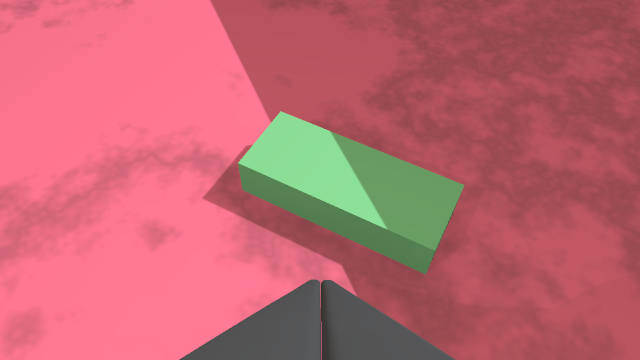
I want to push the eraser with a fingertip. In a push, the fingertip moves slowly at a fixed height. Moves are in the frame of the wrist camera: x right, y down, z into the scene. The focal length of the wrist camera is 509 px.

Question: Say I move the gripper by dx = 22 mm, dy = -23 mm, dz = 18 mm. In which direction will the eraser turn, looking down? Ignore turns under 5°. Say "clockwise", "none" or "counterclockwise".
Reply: counterclockwise
